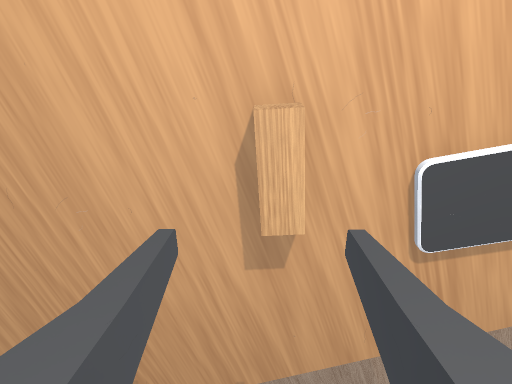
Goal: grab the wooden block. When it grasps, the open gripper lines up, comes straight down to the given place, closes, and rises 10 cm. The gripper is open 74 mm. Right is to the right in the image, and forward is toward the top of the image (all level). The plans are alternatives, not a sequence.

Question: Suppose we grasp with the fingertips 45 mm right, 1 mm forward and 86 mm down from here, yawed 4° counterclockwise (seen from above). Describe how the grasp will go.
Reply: A finger hits the wooden block on the way in.

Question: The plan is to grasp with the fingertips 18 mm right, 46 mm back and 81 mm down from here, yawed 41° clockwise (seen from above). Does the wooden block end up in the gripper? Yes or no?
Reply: No

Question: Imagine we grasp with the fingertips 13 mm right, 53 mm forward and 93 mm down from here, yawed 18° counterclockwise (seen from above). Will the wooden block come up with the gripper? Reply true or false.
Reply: false

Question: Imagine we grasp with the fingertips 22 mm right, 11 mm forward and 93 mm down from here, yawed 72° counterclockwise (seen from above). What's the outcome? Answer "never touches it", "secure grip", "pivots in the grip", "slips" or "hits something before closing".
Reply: hits something before closing

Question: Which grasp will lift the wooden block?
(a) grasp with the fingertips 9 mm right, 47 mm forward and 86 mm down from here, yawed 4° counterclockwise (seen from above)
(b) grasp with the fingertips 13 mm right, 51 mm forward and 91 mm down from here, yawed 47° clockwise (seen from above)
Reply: (a)

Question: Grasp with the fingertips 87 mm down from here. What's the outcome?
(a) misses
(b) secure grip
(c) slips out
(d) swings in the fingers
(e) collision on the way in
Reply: b

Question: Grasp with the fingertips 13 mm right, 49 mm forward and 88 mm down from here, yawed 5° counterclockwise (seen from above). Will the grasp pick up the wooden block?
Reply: Yes.

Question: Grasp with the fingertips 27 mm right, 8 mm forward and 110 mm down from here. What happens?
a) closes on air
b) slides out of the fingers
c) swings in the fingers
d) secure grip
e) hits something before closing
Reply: e

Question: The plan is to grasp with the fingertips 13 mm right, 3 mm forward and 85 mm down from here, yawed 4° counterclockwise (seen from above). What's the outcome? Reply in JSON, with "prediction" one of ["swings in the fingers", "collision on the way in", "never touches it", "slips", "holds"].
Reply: {"prediction": "holds"}

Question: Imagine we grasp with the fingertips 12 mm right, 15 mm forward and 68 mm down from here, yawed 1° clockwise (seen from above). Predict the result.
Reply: The fingers miss it, and close on air.
